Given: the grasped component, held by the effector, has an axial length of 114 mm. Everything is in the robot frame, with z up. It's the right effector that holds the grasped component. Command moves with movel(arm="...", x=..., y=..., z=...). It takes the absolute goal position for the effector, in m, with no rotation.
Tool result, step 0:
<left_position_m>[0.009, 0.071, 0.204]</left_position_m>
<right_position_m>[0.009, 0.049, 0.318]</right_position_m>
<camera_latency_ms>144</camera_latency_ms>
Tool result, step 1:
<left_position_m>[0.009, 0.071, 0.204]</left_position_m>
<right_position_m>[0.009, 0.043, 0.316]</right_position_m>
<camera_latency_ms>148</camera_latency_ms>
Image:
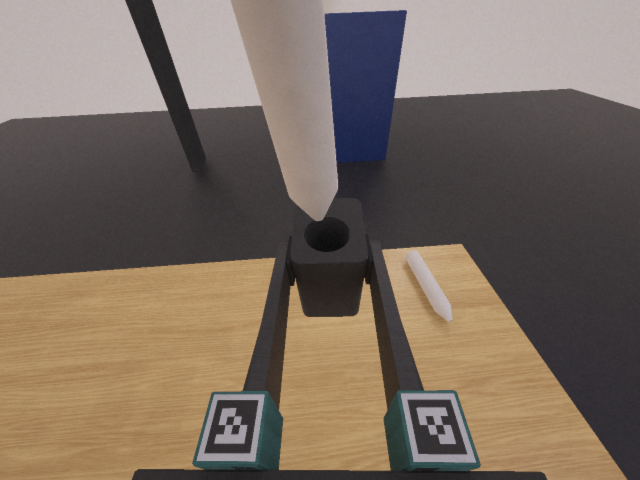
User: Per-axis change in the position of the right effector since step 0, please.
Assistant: [0.000, -0.006, -0.002]

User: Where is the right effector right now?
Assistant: [0.009, 0.043, 0.316]
